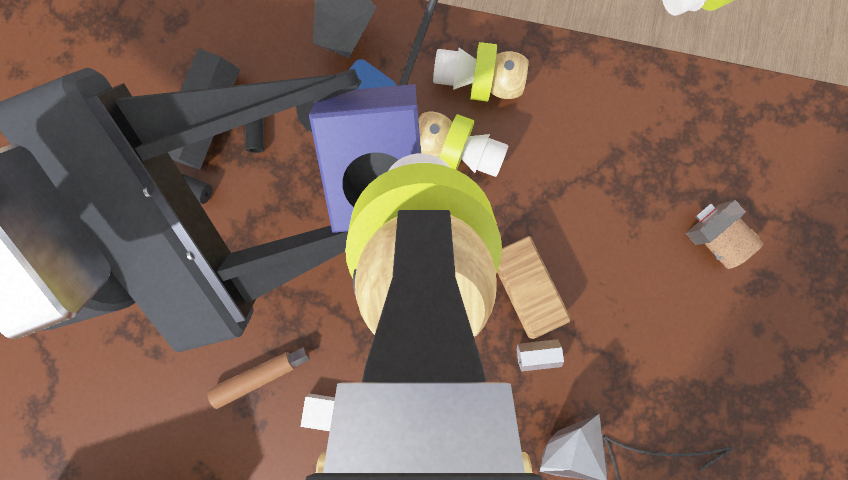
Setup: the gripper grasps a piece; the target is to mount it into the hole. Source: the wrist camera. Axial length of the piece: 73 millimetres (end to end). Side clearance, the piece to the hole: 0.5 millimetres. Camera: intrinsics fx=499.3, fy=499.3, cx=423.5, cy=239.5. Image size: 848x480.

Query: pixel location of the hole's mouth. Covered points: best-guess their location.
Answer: [377, 185]
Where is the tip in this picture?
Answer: [420, 186]
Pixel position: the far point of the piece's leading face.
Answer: [418, 217]
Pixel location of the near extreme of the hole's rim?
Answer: [377, 152]
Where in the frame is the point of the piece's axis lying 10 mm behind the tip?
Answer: [420, 198]
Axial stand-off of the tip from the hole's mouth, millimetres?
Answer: 15 mm
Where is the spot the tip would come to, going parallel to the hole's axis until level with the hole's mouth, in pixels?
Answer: [419, 170]
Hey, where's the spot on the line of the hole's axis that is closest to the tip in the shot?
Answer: [375, 202]
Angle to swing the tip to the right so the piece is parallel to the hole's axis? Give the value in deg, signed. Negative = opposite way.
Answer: 0
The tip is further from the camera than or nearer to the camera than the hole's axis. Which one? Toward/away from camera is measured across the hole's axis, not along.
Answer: nearer
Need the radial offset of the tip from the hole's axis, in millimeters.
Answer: 18
